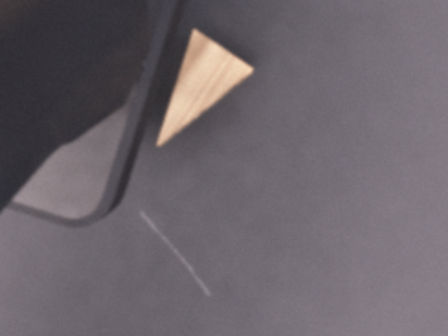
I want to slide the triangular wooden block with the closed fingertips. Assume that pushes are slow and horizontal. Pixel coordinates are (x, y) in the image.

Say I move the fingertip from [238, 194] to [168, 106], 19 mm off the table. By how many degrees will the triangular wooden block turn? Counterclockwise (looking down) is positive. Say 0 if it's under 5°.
-38
